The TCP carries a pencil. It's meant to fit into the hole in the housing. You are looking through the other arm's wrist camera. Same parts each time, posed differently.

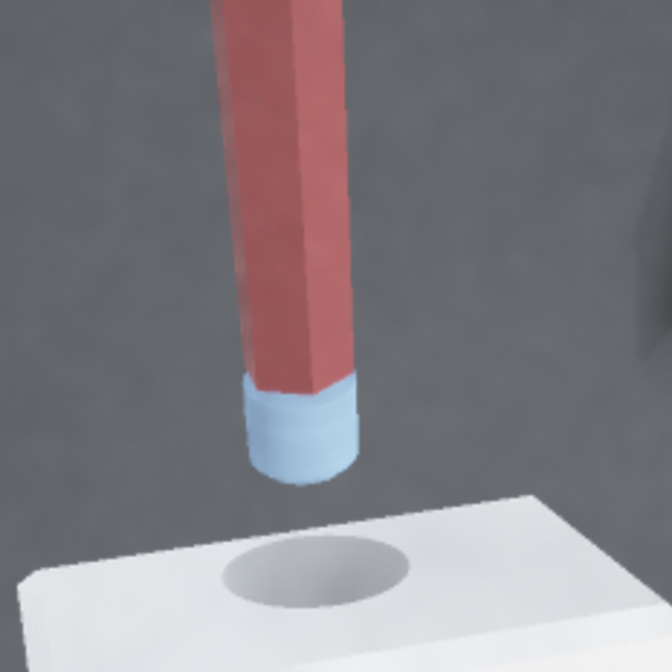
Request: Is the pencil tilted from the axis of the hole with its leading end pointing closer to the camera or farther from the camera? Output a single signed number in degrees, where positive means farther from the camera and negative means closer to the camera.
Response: +15
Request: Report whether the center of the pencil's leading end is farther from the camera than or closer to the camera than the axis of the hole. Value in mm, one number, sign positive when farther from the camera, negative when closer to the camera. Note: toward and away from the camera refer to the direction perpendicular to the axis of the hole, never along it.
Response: +5
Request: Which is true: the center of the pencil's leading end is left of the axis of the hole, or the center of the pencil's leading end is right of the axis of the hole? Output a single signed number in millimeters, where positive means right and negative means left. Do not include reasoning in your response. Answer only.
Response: 0
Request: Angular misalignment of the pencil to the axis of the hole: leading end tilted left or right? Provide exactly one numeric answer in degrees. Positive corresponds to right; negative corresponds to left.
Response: 0
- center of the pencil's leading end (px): (304, 460)
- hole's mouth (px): (315, 569)
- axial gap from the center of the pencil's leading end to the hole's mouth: 9 mm

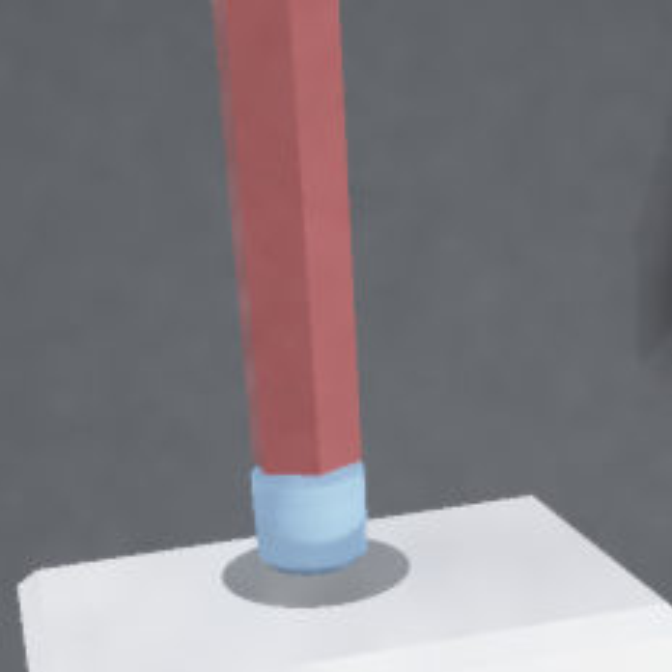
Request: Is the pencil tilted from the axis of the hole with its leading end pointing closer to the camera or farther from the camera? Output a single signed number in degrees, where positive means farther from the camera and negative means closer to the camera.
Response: 0
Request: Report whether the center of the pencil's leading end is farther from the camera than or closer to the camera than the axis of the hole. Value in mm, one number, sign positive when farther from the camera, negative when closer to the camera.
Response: 0
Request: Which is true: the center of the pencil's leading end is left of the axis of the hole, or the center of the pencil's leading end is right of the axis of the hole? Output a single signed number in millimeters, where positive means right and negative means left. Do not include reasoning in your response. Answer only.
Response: 0
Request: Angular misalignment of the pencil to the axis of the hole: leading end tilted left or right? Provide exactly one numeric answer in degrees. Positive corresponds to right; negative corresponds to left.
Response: 0
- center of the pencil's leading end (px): (313, 558)
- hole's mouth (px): (315, 569)
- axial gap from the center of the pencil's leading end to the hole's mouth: 1 mm

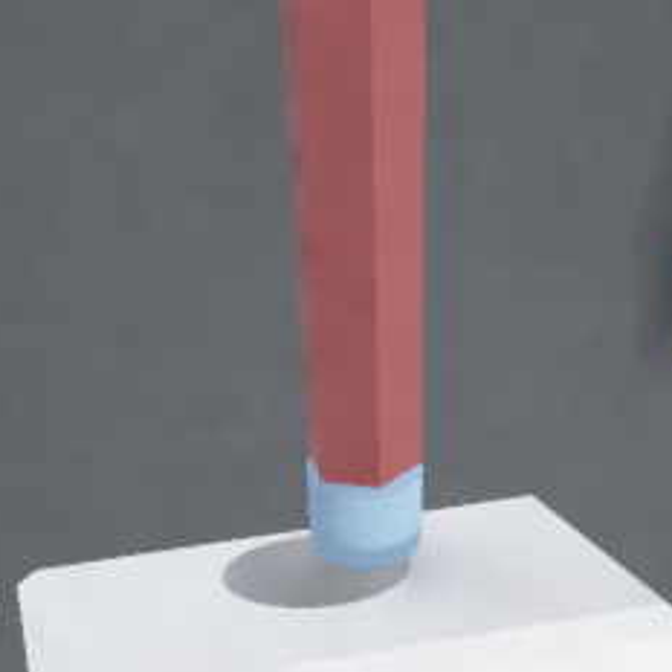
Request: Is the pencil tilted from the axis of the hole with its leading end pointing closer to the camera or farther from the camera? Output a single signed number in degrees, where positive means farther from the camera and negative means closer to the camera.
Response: +17
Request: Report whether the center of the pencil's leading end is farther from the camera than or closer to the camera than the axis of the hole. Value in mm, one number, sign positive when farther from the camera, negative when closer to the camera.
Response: 0
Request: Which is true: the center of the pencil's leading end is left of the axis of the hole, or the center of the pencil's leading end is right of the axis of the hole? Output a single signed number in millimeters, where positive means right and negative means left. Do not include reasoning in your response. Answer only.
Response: +5
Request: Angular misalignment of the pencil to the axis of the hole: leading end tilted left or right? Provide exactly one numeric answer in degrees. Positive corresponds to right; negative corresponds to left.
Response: -1
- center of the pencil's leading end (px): (366, 543)
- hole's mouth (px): (315, 569)
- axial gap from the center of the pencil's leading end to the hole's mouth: 2 mm

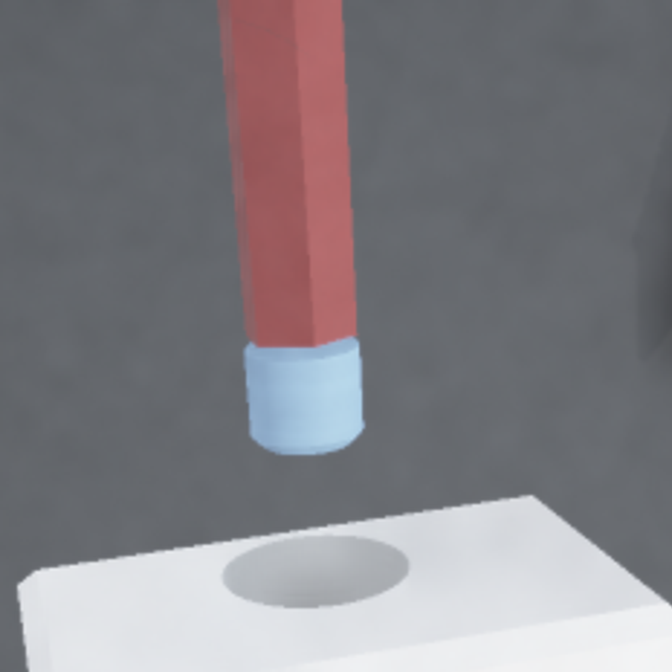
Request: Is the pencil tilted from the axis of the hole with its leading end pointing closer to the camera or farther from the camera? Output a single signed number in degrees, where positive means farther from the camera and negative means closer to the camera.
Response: 0
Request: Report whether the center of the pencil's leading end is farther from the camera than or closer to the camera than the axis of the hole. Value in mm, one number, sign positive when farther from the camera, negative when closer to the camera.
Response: +2
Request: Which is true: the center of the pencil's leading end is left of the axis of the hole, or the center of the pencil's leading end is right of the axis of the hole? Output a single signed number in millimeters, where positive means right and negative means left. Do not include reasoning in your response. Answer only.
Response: 0
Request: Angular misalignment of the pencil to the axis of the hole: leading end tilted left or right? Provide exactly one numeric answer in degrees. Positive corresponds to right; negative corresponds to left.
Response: 0
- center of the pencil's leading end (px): (307, 441)
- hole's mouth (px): (315, 569)
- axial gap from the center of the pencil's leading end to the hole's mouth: 11 mm

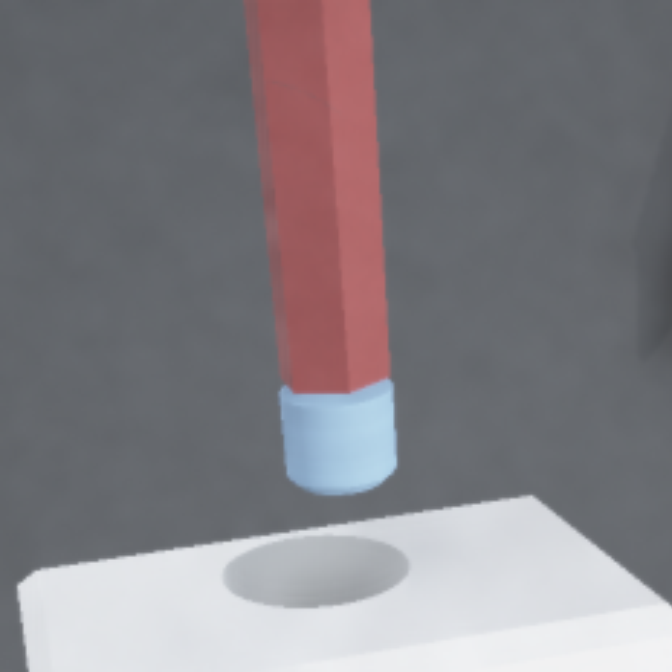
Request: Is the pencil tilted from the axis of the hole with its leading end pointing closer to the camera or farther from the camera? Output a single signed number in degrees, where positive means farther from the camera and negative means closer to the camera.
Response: +3
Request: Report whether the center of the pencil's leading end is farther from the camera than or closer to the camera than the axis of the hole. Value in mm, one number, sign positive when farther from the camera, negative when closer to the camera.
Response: +3
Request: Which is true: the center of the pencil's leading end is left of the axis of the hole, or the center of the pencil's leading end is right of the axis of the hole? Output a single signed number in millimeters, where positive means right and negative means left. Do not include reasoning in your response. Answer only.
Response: +3
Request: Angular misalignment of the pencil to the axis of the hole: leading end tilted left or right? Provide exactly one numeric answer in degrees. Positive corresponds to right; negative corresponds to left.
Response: +1
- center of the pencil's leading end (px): (342, 478)
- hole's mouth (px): (315, 569)
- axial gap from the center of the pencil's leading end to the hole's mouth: 7 mm
